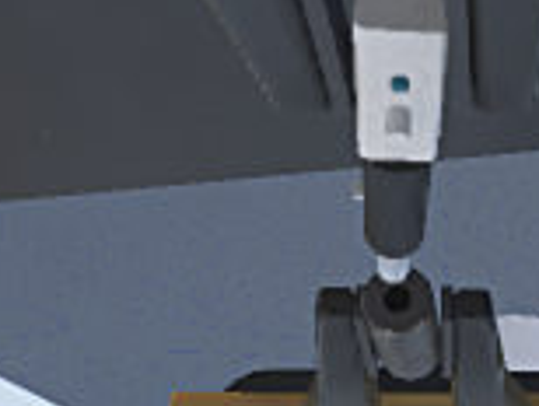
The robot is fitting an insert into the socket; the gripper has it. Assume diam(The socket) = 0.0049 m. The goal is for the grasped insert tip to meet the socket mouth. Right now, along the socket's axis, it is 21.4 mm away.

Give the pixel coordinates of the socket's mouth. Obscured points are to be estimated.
(397, 299)
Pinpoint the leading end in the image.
(393, 269)
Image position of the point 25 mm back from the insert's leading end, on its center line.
(395, 201)
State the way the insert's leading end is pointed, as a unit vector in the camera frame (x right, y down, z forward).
[-0.13, 0.41, 0.90]
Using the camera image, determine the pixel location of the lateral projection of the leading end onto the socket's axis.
(384, 253)
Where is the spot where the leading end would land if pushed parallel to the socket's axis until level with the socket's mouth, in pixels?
(405, 313)
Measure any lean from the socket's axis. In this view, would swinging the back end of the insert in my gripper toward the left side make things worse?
No
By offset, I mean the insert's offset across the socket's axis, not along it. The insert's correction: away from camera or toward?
Away from the camera.
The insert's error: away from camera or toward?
Toward the camera.
